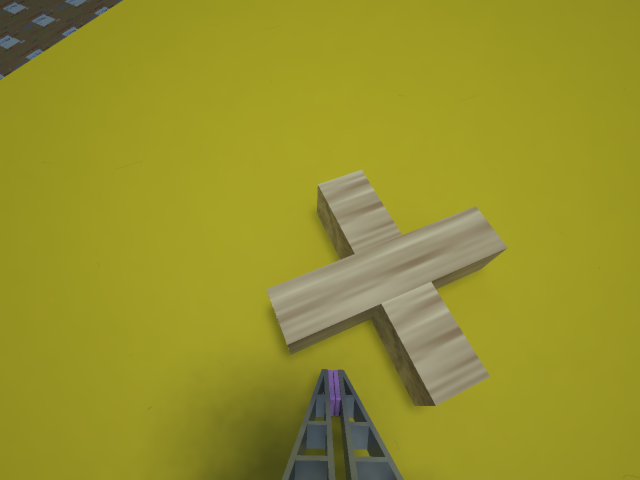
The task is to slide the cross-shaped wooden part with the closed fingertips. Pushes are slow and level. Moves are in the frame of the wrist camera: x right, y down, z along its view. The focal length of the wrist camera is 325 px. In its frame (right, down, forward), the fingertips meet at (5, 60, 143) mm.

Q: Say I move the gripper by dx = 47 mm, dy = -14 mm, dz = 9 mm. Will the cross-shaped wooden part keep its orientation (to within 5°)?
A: No

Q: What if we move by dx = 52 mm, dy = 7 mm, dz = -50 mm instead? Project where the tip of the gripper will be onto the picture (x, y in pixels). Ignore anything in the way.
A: (520, 477)
